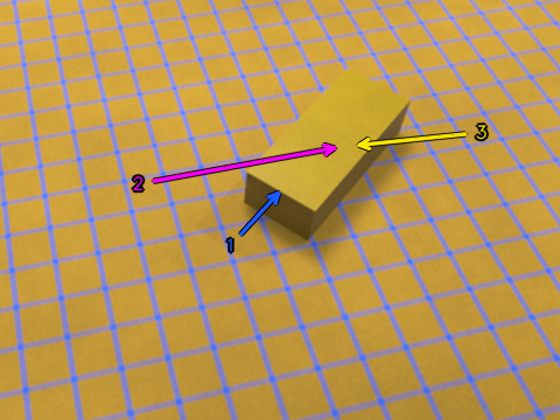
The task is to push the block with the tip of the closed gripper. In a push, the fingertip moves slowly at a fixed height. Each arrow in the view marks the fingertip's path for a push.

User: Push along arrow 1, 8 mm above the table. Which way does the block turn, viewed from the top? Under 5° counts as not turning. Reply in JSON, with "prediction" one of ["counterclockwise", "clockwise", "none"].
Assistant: {"prediction": "none"}
